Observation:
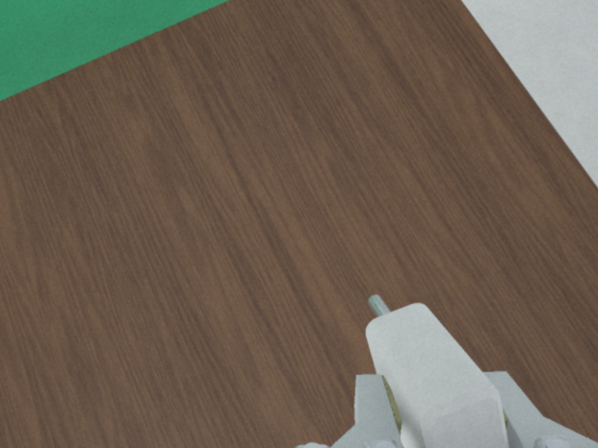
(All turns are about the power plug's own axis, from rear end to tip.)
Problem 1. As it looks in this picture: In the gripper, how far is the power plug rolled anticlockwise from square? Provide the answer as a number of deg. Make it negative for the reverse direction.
16

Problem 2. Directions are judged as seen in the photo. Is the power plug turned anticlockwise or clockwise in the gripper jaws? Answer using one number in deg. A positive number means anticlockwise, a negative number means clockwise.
16
